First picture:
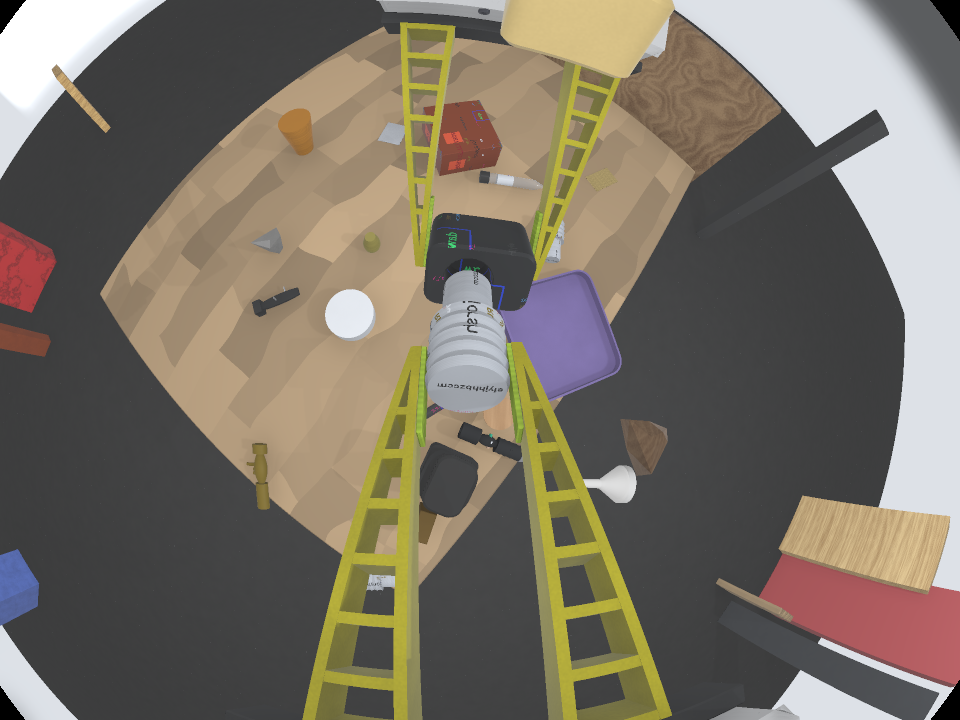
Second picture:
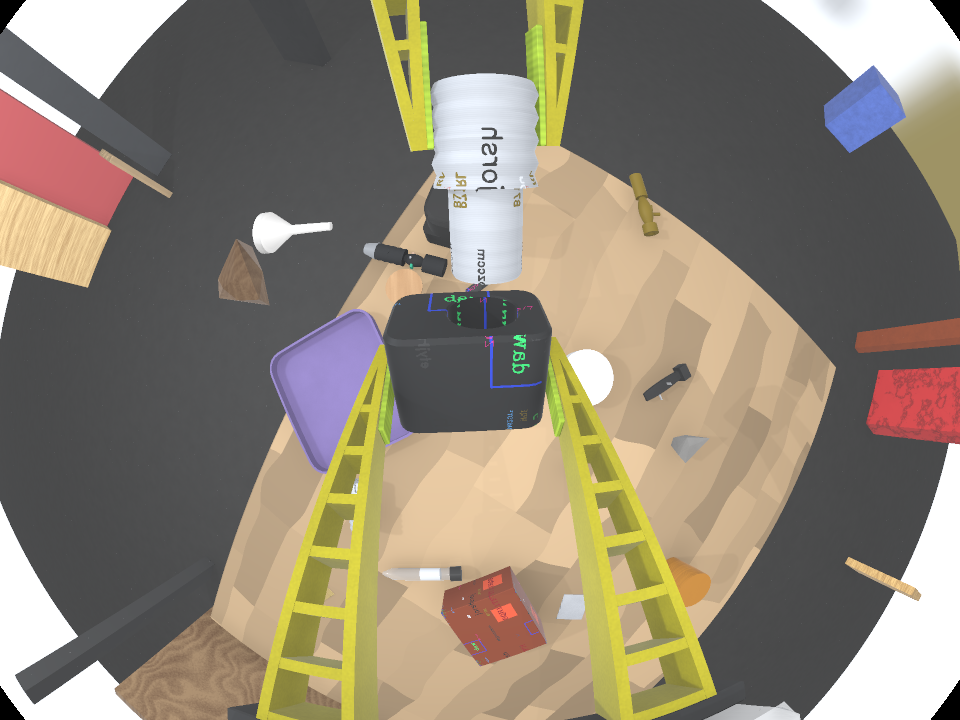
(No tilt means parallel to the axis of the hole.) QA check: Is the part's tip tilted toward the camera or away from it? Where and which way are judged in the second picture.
The tip is tilted 3° toward the camera.

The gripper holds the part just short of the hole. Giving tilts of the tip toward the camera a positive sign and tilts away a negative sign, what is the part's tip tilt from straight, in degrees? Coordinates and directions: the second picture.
+3°

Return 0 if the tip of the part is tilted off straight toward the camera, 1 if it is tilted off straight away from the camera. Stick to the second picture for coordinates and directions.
0

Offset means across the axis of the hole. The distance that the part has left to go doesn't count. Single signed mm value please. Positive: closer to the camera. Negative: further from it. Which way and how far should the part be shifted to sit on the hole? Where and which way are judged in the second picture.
-5.1

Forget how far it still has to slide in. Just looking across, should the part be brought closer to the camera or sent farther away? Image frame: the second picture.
farther away

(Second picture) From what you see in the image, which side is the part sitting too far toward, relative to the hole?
The right
